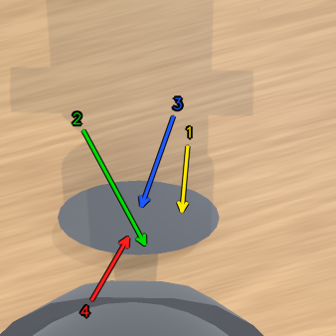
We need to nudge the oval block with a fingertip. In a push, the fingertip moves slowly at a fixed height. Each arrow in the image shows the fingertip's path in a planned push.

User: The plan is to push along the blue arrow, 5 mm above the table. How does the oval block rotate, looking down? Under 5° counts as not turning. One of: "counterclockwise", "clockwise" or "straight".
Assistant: straight
